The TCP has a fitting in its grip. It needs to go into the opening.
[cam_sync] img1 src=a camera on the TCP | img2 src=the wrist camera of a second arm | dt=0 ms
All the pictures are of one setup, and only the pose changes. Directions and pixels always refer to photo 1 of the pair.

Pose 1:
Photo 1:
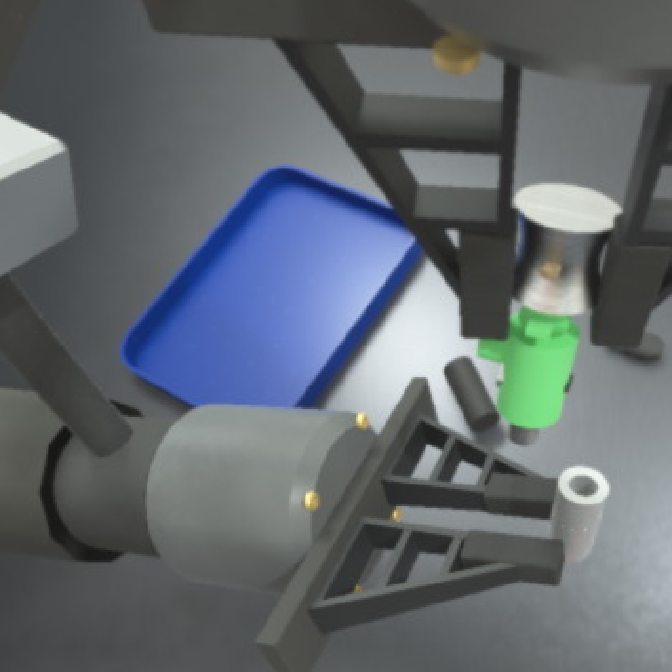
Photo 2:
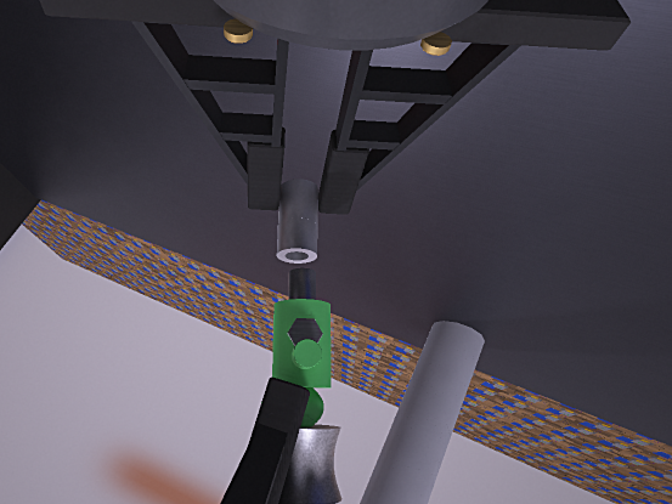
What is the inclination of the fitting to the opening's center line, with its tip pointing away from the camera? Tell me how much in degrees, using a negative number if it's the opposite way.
-1

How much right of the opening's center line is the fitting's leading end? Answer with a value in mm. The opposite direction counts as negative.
-17.2

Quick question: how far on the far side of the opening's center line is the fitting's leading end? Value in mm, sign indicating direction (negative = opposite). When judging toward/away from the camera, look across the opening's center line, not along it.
1.5

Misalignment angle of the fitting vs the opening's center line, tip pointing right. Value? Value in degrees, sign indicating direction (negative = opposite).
-3

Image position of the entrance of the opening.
(583, 485)

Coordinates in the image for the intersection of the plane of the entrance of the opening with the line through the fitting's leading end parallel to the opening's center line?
(518, 468)

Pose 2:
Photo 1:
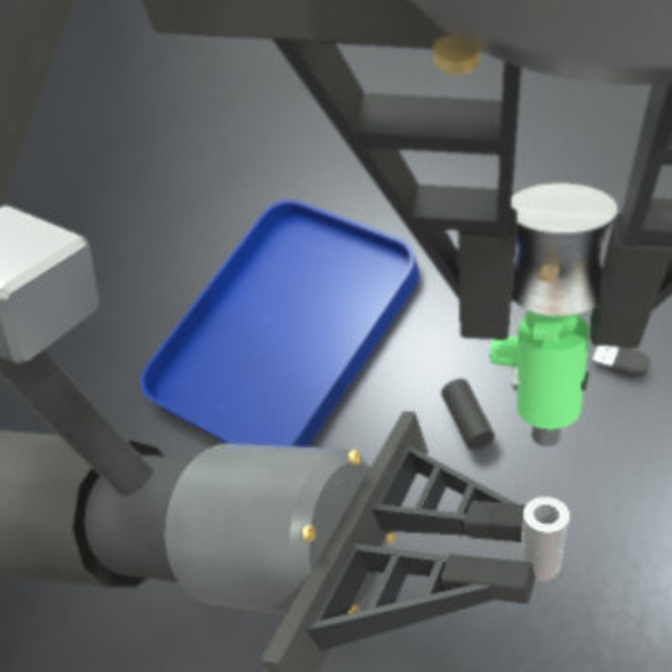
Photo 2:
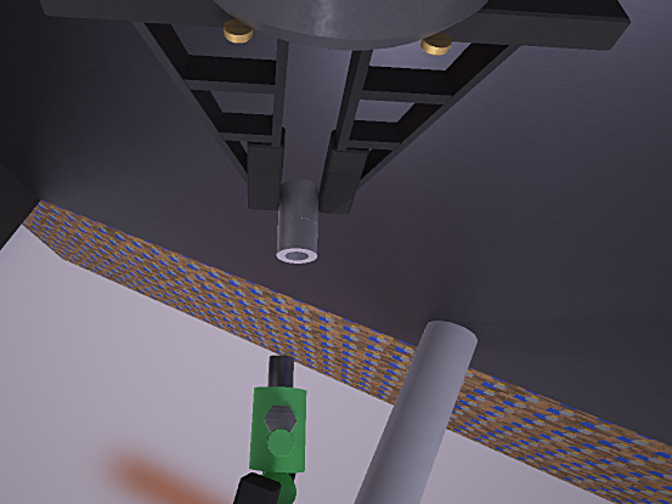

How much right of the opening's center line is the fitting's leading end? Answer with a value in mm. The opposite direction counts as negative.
-2.5

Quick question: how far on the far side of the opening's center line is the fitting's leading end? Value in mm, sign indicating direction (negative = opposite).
-3.5

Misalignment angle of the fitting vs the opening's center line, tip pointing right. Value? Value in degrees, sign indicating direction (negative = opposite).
2

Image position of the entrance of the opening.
(546, 514)

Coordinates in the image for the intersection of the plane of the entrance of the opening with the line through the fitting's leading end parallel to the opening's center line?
(536, 522)
